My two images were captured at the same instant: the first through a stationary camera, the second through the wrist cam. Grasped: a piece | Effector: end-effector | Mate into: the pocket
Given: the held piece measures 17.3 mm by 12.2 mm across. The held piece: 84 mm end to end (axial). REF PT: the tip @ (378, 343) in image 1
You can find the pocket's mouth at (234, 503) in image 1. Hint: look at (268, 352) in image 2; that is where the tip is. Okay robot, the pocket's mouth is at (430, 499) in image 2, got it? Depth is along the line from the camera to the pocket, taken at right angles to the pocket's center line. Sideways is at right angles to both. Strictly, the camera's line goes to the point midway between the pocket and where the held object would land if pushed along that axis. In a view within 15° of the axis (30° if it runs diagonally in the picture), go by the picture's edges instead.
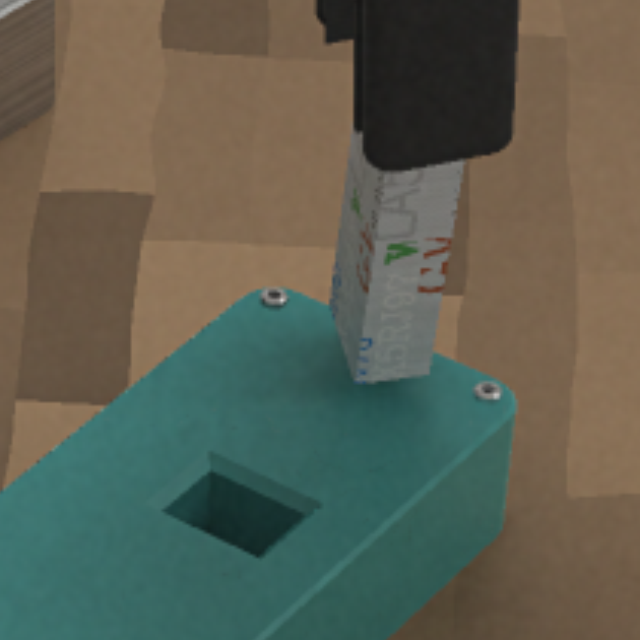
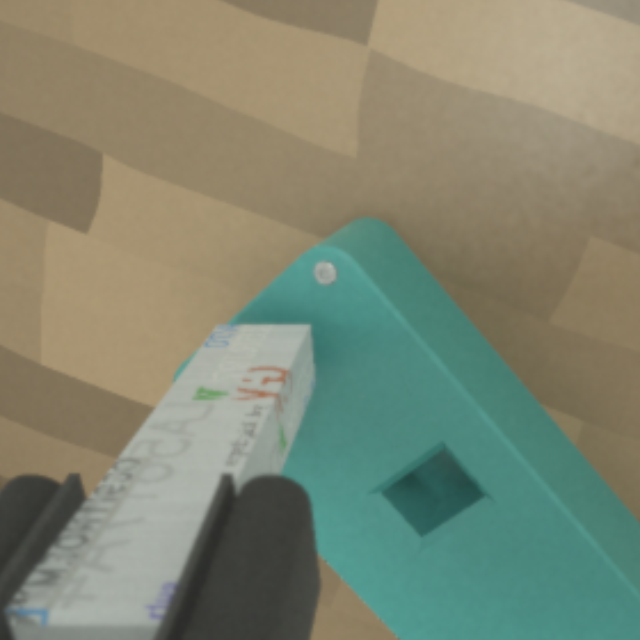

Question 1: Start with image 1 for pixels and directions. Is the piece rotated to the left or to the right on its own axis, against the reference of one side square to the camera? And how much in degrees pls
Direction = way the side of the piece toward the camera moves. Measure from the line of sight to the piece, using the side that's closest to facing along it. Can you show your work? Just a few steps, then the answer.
Across its tip, its midline runs from (347, 347) to (408, 339)
Square to the camera, that would run from (346, 338) to (409, 347)
So it's rolled about 21° to the right
So: Right, 21°
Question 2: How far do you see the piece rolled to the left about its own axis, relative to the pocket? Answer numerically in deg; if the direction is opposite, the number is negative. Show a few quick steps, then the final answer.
Across its tip, its midline runs from (347, 347) to (408, 339)
Matched to the pocket, that would run from (360, 362) to (396, 324)
So it's rolled about 41° to the left
So: 41
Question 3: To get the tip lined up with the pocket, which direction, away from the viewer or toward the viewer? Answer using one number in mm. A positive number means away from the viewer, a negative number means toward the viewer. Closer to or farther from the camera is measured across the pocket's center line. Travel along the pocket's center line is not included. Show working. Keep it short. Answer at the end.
Image 1: tip at (378, 343), pocket at (234, 503)
Image 2: tip at (268, 352), pocket at (430, 499)
Let g be the gap along the axis, d the offset away from image 1's camera, and s the offset to the right in image 1
s ≈ 21.0 mm
In image 1 it looks 26.9 mm out along the axis: 0.78 g + 0.63 d - 0.01 s = 26.9
In image 2 it looks -40.3 mm across the axis (right is positive): -0.99 d - 0.13 s = -40.3
Solving: g = 4.1 mm, d = 37.9 mm
So: -37.9
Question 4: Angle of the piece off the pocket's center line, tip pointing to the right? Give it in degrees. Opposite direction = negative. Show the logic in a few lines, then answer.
Tip at (378, 343)
30 mm back along its center line: (397, 215)
If it were straight, that would be at (390, 188)
The difference has a component of 7.8 px to the right
At about 6.45 px/mm, that's 7.8 / 6.45 = 1.2 mm
Its back end leans asin(1.2 / 30) = 2° that way, so its tip points to the left
So: -2
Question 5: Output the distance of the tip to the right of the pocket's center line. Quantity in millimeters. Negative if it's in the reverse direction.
21.0
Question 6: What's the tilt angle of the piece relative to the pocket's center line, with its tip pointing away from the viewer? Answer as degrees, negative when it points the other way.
12
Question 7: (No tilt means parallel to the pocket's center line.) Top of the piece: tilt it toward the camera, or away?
Away
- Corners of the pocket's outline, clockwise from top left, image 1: (161, 501), (210, 460), (306, 505), (258, 548)
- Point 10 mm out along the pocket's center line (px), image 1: (236, 452)
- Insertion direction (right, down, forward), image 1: [-0.01, 0.75, 0.66]
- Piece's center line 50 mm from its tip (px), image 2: (192, 490)
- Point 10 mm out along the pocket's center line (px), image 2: (416, 525)
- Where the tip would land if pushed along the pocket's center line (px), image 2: (278, 344)
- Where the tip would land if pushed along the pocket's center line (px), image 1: (376, 365)
